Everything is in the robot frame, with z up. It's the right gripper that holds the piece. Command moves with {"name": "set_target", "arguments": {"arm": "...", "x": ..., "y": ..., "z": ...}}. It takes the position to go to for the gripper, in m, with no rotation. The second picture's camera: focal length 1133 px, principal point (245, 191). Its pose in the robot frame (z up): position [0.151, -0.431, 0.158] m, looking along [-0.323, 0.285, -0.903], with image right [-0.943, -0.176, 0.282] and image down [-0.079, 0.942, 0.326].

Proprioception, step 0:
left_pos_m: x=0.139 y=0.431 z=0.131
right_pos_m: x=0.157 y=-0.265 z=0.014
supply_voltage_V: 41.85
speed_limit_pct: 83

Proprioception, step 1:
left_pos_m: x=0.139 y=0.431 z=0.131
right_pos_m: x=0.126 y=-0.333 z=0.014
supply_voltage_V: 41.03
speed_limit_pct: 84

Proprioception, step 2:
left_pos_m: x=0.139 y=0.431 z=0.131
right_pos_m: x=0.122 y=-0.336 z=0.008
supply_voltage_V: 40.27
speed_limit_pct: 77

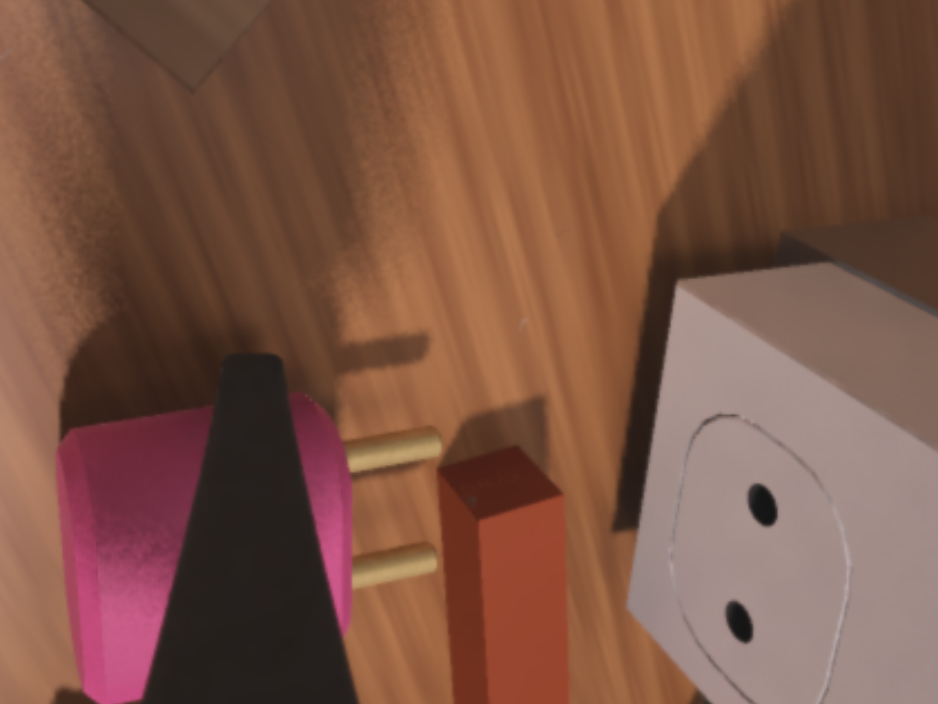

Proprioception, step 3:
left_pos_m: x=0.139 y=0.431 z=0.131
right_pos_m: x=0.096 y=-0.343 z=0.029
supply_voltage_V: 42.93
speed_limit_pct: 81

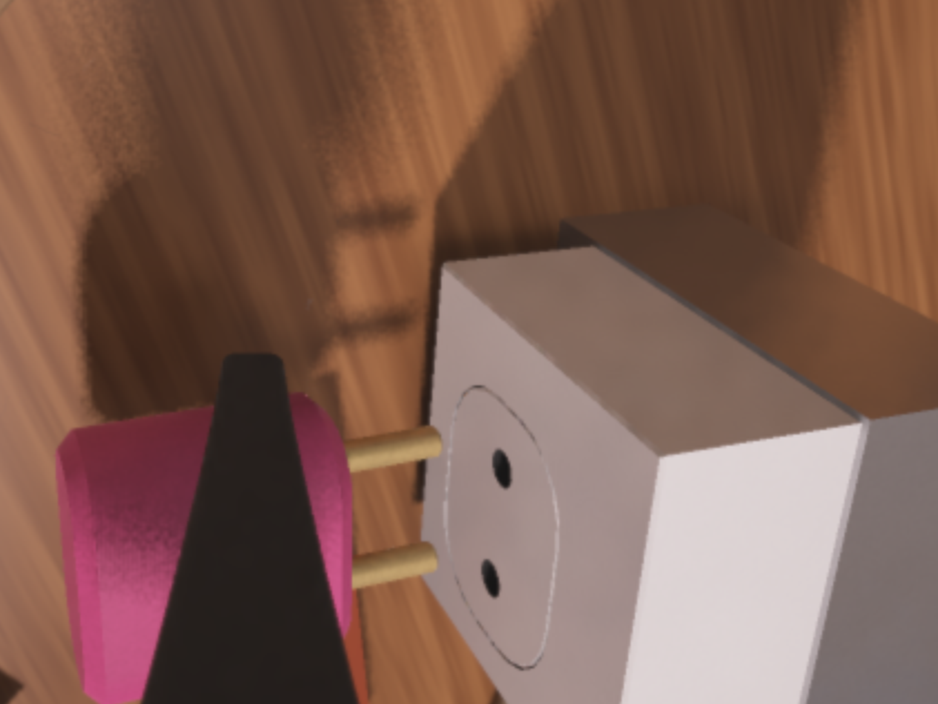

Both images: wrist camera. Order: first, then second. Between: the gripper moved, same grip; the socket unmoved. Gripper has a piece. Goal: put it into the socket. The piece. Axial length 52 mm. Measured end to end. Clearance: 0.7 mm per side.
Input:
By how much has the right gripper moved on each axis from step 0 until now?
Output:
x=-0.061 y=-0.078 z=0.015
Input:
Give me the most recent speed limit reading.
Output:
81%
